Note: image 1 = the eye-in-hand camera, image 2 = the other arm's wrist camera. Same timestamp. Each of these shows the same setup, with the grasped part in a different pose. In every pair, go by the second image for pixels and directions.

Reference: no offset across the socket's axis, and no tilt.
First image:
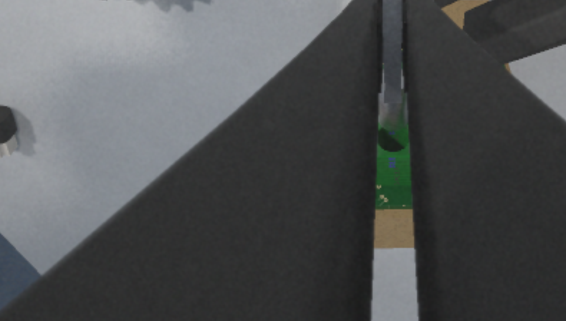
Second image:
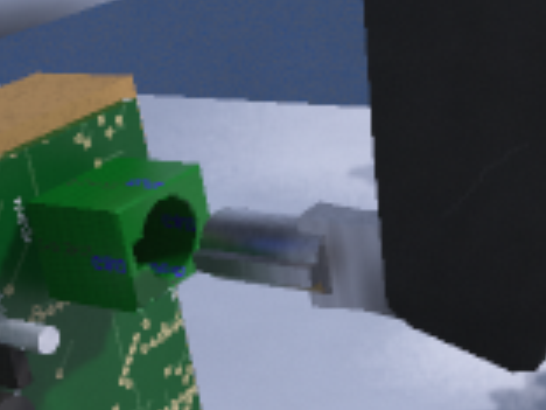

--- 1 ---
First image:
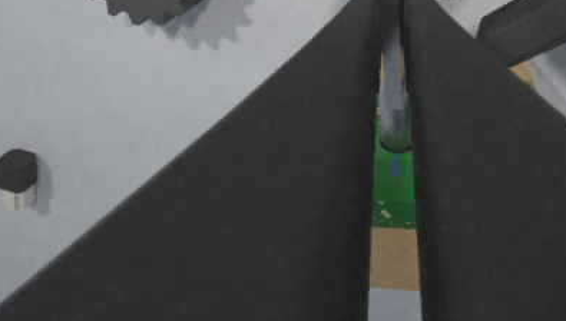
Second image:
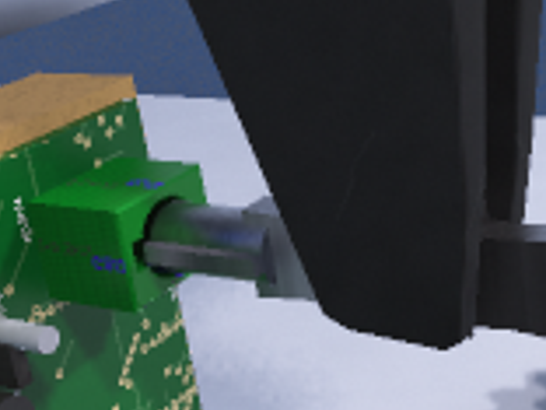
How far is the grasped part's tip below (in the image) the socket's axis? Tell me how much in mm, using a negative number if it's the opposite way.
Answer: 0
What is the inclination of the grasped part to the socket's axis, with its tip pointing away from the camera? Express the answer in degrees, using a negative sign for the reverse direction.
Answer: 0
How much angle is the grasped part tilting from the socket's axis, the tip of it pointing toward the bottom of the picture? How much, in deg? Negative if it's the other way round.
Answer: 0
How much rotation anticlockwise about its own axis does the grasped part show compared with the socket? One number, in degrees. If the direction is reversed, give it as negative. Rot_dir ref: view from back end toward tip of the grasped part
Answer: 0
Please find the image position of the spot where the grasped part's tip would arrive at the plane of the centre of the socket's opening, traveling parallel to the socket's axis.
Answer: (172, 235)

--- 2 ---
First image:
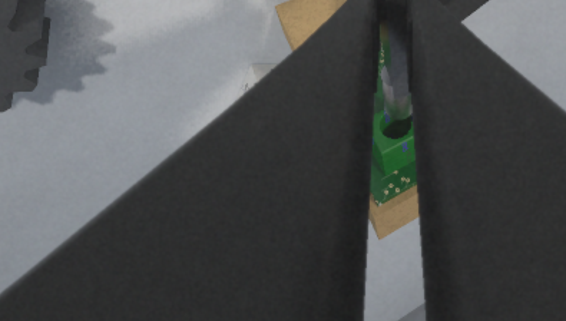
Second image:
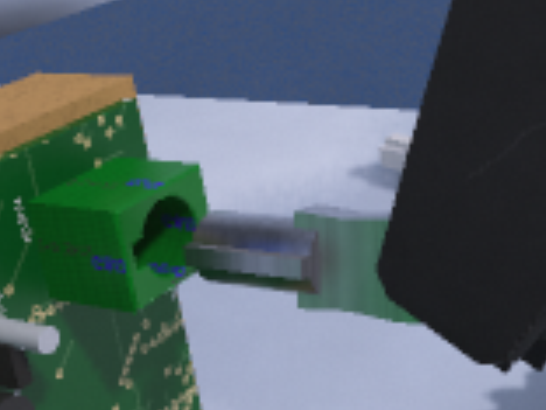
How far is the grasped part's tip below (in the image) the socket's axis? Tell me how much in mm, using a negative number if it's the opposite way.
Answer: 0
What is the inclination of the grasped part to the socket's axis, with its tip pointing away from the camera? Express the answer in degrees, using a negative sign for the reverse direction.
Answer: 0
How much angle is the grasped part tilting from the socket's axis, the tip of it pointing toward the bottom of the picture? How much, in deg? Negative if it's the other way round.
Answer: 1
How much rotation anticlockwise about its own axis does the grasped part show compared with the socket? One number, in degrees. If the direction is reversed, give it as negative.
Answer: -12
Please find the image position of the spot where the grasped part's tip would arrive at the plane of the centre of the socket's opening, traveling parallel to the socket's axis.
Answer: (161, 239)

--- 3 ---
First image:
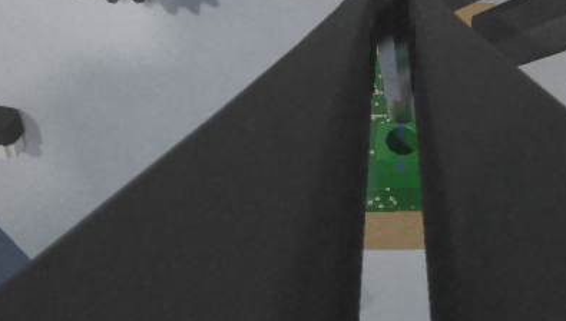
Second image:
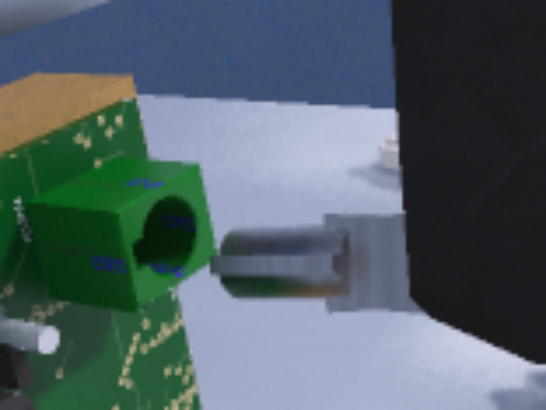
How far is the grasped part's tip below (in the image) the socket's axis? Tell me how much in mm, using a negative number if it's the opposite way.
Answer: 2
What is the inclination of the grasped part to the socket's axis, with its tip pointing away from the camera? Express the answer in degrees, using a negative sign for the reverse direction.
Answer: -2
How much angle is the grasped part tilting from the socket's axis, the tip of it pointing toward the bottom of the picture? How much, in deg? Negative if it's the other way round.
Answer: 6
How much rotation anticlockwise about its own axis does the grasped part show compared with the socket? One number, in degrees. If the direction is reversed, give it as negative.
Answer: -21
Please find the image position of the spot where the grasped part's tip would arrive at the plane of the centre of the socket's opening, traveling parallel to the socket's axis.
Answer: (174, 254)

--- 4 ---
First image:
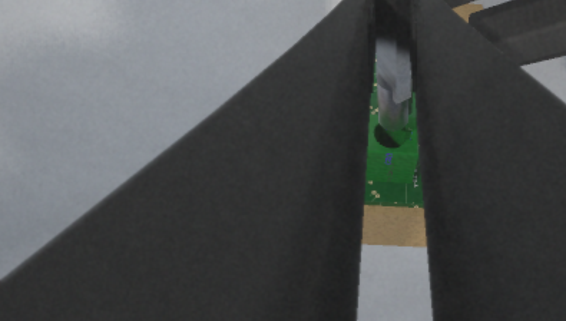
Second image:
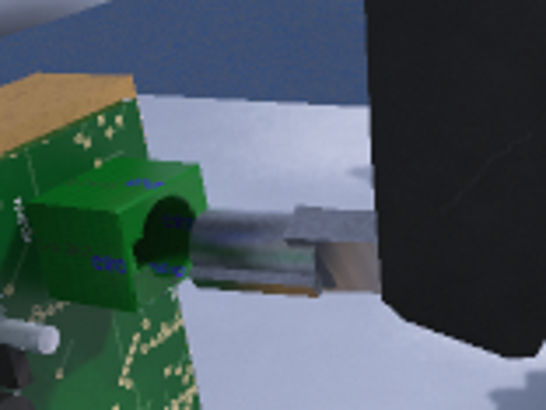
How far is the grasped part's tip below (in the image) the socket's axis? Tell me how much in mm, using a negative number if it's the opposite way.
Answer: 0
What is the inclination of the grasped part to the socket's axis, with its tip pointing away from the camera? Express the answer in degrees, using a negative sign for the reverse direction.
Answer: -6
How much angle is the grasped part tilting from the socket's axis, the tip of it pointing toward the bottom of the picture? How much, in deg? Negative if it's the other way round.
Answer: 3
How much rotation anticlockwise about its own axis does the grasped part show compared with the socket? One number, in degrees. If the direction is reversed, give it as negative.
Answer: 30
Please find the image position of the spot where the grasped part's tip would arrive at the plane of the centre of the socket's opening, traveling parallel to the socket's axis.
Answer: (171, 238)
